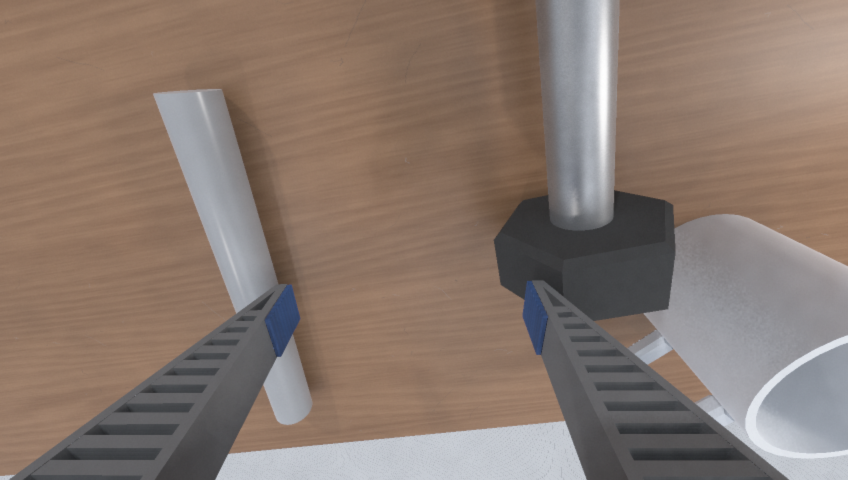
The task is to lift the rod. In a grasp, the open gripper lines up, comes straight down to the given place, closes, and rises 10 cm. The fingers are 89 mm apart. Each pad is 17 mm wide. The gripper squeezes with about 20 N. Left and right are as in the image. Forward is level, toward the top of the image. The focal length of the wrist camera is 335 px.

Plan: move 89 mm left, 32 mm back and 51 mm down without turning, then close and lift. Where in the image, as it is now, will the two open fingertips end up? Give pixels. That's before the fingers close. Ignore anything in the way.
[185, 288] and [337, 286]

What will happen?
It's held firmly, and lifts cleanly.

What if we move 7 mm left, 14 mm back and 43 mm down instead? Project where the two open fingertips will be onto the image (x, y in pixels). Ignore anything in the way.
[317, 271] and [486, 269]

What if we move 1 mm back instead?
[297, 303] and [524, 300]

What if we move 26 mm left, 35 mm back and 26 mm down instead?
[276, 323] and [450, 321]

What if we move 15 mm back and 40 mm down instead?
[329, 275] and [501, 272]

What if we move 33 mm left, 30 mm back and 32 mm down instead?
[266, 307] and [437, 305]

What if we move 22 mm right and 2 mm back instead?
[351, 306] and [579, 303]
